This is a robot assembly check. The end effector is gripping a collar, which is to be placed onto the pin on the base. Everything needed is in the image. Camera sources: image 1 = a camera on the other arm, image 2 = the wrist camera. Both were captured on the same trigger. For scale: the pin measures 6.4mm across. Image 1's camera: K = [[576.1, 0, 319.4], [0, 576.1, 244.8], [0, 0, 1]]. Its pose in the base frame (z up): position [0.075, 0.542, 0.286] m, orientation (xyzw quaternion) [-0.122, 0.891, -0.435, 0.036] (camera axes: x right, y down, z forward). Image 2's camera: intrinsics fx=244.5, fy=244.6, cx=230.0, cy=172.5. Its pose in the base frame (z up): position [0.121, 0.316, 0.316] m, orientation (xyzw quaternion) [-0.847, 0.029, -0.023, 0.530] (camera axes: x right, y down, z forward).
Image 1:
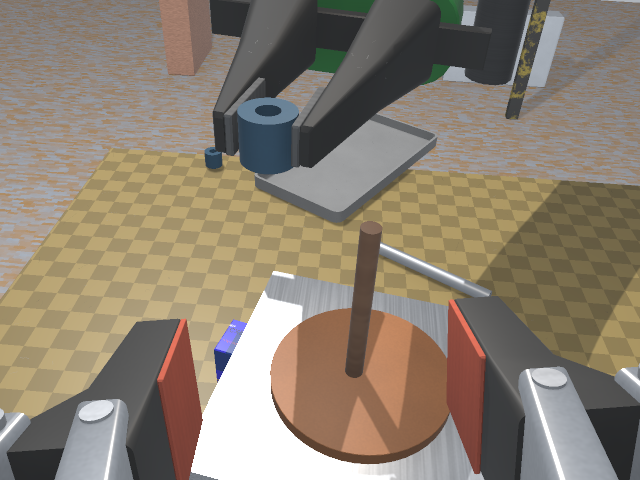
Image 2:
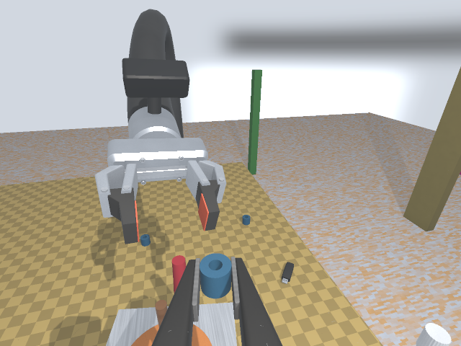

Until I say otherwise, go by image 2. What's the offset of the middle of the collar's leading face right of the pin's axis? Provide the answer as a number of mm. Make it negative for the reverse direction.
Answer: 30.3
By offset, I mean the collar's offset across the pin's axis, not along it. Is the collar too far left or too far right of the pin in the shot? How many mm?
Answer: Right, 30.3 mm
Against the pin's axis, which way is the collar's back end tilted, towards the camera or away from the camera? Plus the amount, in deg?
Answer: 0°
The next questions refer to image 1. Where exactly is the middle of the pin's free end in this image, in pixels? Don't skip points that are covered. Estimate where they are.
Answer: [371, 227]
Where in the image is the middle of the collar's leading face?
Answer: [268, 159]
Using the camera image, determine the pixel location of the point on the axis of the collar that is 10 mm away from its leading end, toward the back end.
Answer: [268, 127]
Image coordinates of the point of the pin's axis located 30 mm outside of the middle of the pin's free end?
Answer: [382, 132]
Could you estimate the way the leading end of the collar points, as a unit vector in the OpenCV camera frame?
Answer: [-0.04, 0.78, 0.62]
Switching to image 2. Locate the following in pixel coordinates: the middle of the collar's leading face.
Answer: [216, 285]
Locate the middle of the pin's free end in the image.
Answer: [160, 304]
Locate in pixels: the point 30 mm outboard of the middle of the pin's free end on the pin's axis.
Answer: [154, 265]
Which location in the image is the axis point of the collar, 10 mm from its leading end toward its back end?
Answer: [215, 271]
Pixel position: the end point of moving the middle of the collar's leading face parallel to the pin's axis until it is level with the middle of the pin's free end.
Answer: [216, 304]
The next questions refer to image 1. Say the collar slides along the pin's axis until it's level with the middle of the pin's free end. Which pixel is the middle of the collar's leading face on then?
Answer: [269, 205]
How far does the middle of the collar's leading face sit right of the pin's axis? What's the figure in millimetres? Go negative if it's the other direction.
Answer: -29.8
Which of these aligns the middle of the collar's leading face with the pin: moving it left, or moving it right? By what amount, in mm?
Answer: Right, 29.8 mm
